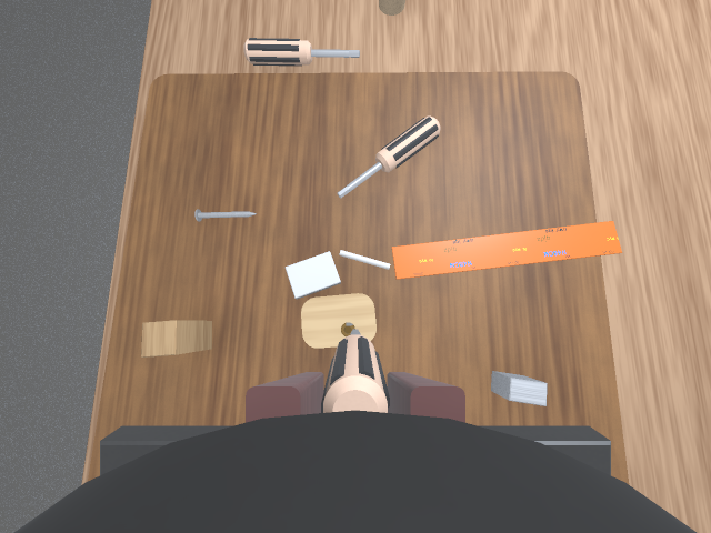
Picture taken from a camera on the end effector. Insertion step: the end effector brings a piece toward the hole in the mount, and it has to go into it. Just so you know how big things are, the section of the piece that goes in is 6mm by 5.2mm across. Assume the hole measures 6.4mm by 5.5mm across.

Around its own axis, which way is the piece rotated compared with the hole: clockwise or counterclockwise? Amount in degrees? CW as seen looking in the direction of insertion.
Hard to tell from this view: probably between 18° clockwise and 16° counterclockwise. I'd look again from closer, or from another side.
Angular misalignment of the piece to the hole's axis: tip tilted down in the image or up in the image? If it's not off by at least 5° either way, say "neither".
Up
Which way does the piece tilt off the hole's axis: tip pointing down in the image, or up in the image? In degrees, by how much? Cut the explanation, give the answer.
Up, 10°
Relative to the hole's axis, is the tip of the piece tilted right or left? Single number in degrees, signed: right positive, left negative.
-2
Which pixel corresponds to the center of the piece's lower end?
(355,333)
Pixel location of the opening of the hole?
(347,329)
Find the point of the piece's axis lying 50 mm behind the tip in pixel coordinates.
(355,355)
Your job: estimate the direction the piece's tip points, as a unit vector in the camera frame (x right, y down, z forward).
[0.00, 0.00, 1.00]
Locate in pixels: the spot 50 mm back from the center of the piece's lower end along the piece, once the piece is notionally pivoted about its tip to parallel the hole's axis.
(352,336)
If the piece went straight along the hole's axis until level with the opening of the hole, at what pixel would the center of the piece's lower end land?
(357,331)
